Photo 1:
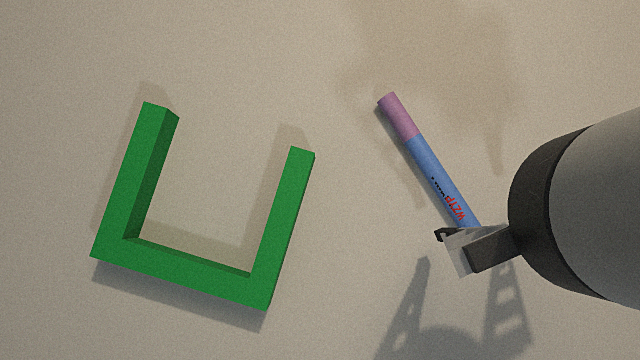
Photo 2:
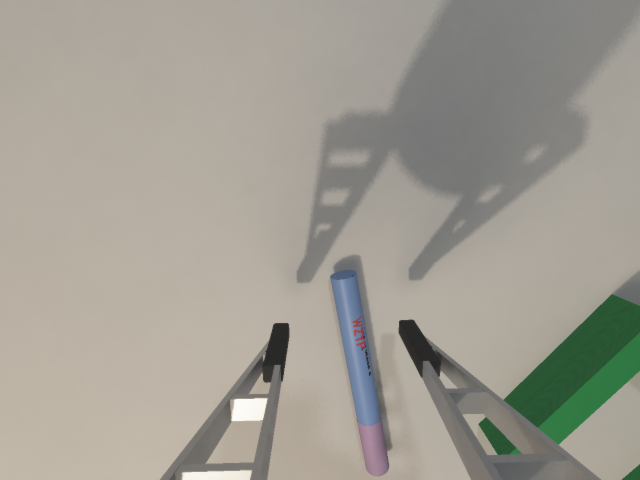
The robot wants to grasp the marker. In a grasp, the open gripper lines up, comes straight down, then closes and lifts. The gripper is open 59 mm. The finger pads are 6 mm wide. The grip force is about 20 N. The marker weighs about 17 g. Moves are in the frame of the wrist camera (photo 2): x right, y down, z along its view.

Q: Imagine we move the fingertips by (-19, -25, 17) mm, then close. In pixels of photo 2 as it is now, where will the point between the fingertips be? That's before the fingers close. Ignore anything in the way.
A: (309, 278)

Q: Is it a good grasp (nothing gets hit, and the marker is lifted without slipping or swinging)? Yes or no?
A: No
